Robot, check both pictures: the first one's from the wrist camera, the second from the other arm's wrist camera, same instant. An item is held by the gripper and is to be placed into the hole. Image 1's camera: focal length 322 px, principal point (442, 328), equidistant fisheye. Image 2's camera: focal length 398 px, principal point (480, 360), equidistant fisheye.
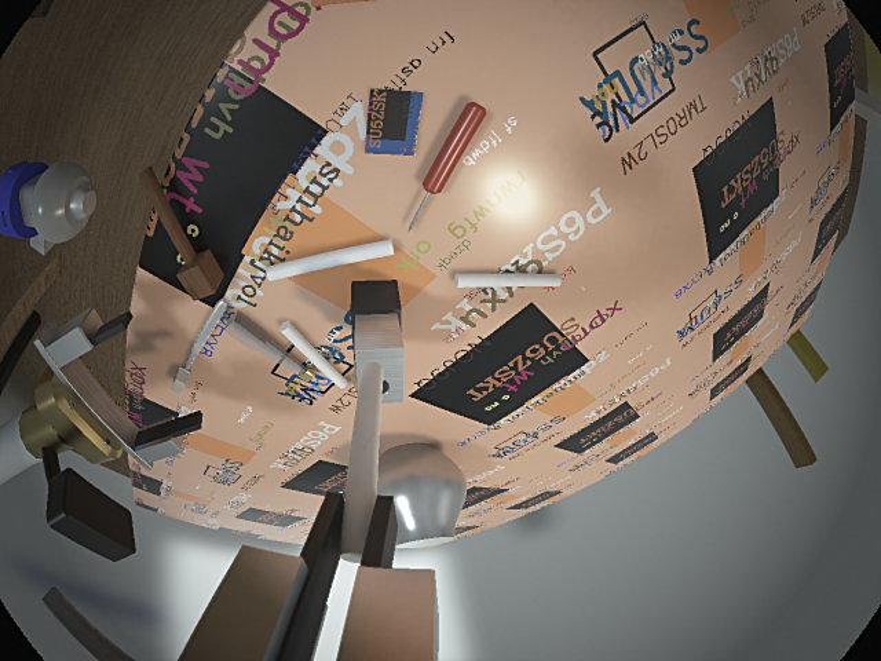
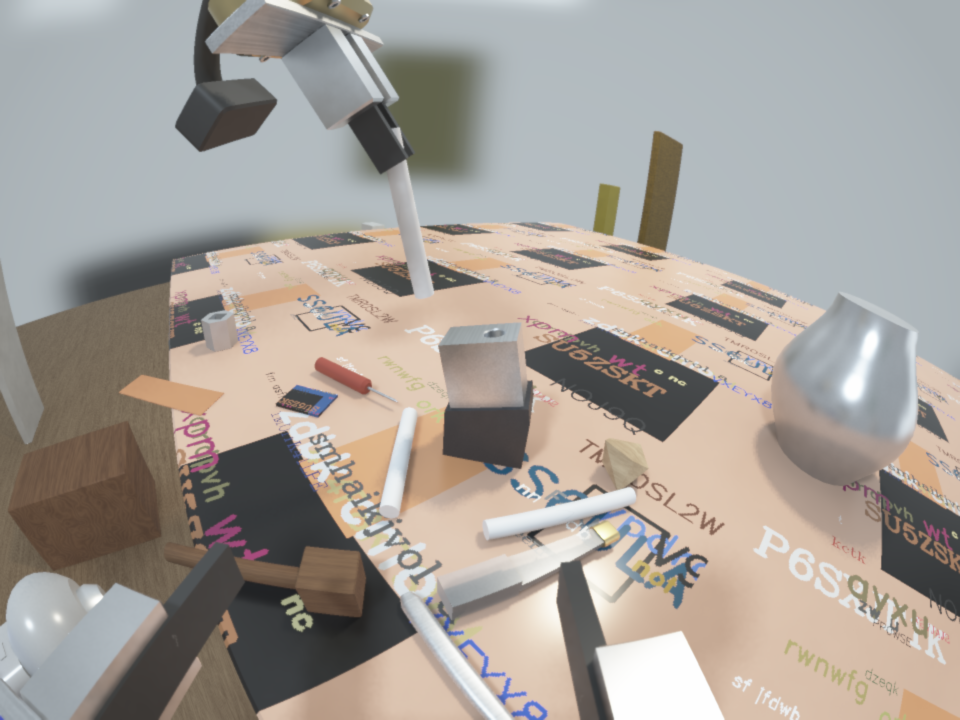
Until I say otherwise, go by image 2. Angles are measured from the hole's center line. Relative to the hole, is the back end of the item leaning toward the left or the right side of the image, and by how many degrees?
Toward the left side, 2 degrees

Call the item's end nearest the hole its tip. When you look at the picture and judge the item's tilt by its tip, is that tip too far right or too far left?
The tip is too far right.

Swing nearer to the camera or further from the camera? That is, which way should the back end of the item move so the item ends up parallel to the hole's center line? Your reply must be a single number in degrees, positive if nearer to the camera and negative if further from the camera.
-7

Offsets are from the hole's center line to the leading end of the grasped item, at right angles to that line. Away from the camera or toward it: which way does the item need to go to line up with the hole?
toward

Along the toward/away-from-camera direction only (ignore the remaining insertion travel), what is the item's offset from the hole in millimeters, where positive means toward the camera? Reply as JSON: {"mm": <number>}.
{"mm": -4.7}

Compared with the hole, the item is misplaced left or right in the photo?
Left

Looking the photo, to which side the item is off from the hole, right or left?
Left
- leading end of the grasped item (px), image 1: (372, 370)
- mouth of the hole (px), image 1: (379, 387)
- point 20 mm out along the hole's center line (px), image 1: (382, 417)
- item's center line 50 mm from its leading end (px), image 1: (362, 481)
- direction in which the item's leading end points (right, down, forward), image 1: [-0.10, -0.52, 0.85]
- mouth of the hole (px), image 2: (494, 332)
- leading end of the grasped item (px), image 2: (424, 294)
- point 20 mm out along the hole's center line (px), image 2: (488, 290)
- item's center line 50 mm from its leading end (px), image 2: (400, 183)
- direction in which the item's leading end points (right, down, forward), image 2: [0.15, 0.84, 0.52]
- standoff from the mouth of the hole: 21.5 mm
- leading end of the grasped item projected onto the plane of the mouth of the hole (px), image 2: (433, 339)
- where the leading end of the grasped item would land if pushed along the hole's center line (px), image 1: (370, 340)

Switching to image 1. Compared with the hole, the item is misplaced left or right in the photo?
Left

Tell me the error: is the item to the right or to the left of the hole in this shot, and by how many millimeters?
To the left, 2.3 millimeters

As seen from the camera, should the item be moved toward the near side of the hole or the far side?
far

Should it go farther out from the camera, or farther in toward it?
Farther out from the camera, 28.4 mm.
